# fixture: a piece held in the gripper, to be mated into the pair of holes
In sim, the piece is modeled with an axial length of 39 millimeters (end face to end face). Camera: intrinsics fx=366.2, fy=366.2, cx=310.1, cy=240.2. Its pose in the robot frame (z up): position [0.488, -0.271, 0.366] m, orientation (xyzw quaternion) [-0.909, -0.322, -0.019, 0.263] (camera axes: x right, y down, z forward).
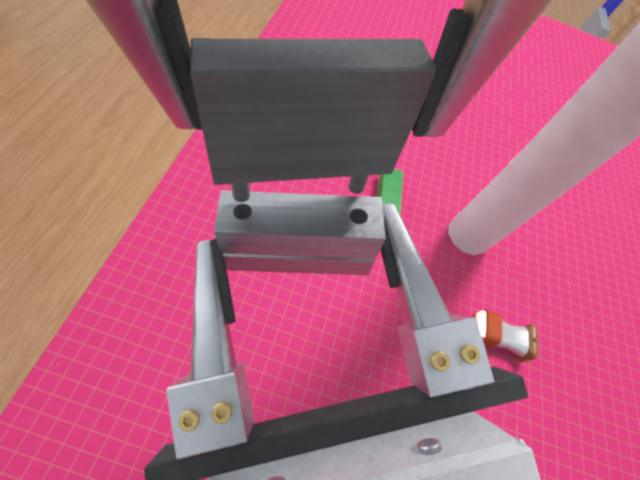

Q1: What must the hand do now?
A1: Swing the piece's back end 3.0° left, pivoting on its leading end. Turn it 10.0° clockwise, as seen from its back end. Move the piece 5.2 mm to the near side. Then guide it straight in.

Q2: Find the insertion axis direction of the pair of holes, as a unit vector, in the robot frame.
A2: [0.14, 0.08, -0.99]

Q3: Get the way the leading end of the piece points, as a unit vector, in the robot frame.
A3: [0.10, 0.05, -0.99]

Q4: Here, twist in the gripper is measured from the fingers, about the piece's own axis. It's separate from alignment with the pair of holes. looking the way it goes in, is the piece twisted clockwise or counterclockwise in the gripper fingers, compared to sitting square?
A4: counterclockwise

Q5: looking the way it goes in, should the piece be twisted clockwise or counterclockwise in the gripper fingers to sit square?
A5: clockwise

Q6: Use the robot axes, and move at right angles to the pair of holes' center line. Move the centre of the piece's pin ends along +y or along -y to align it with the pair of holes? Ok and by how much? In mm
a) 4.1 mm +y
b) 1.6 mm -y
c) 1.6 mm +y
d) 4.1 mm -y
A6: d
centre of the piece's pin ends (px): (300, 192)
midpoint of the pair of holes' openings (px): (300, 213)
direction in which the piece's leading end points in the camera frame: [-0.10, 0.49, 0.87]
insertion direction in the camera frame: [-0.05, 0.49, 0.87]
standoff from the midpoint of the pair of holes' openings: 2.2 mm
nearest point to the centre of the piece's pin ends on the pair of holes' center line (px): (301, 209)
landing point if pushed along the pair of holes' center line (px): (299, 197)
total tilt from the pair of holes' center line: 3.0°
